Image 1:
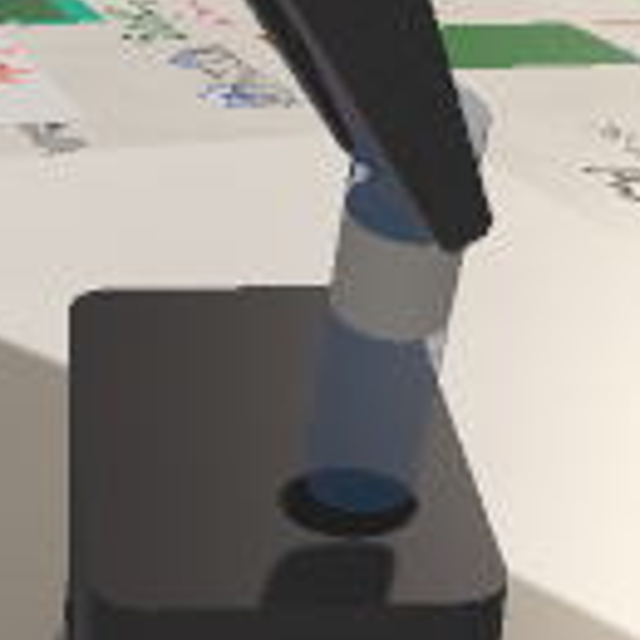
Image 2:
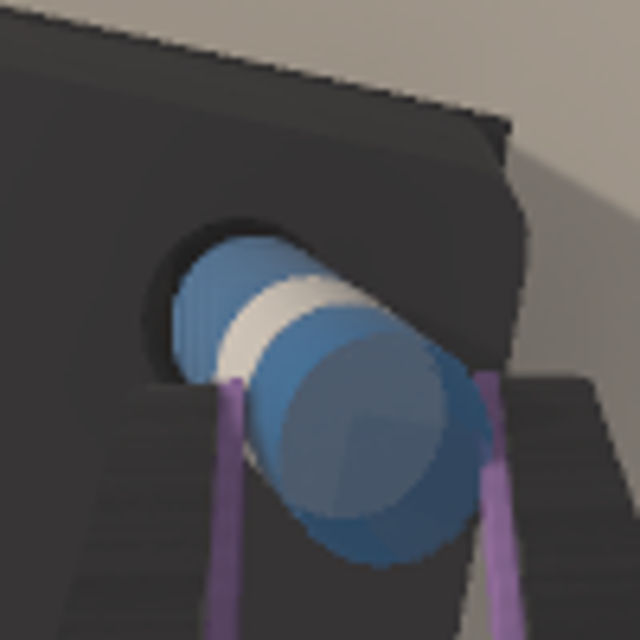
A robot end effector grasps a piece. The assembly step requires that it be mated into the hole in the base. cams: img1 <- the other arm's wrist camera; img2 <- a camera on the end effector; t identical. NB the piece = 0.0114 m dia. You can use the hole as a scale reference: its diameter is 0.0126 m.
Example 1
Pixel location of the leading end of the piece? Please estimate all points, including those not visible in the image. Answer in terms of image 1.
(357, 478)
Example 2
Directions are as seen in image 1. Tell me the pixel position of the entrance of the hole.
(348, 502)
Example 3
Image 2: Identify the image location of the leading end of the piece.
(252, 321)
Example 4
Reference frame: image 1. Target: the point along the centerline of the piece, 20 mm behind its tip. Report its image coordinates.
(388, 314)
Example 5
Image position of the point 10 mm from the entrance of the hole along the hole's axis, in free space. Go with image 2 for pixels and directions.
(235, 349)
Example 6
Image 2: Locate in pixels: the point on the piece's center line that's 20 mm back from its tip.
(306, 372)
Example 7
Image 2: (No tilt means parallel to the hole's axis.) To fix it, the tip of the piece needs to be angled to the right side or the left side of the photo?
It needs to be angled to the right side.
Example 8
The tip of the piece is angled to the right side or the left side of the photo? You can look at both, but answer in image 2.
It is angled to the left side.
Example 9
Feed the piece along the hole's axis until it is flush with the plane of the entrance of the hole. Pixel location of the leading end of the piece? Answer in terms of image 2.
(253, 313)
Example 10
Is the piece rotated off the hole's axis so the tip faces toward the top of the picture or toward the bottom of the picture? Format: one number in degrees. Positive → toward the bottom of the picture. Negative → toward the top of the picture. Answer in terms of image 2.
1
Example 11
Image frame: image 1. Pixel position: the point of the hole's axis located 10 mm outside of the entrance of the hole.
(353, 412)
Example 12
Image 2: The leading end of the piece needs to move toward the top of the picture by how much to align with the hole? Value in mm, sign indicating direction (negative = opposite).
-1
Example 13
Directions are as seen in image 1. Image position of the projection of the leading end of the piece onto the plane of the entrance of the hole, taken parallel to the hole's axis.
(356, 505)
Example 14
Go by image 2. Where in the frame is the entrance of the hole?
(241, 321)
